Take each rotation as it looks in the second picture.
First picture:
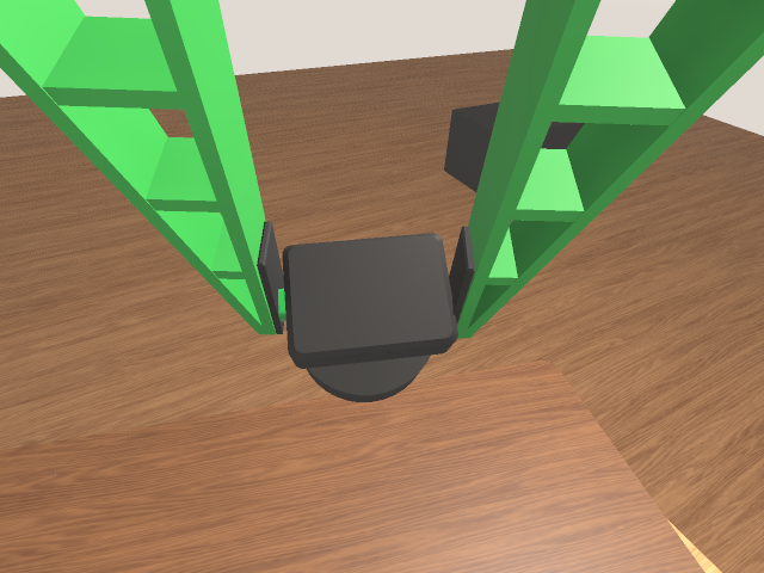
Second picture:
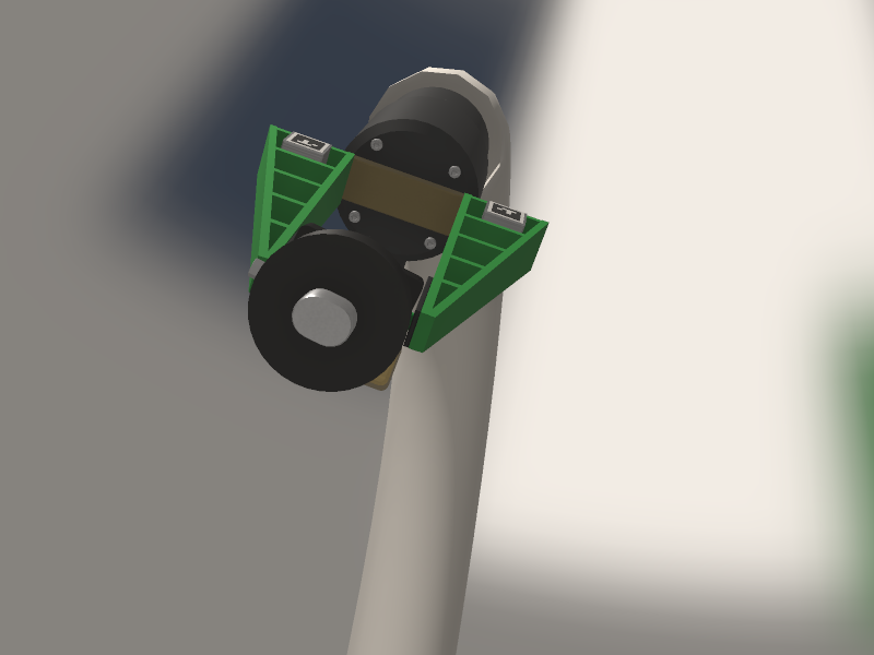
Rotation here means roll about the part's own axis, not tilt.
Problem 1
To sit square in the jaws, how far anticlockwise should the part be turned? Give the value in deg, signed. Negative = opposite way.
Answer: 7
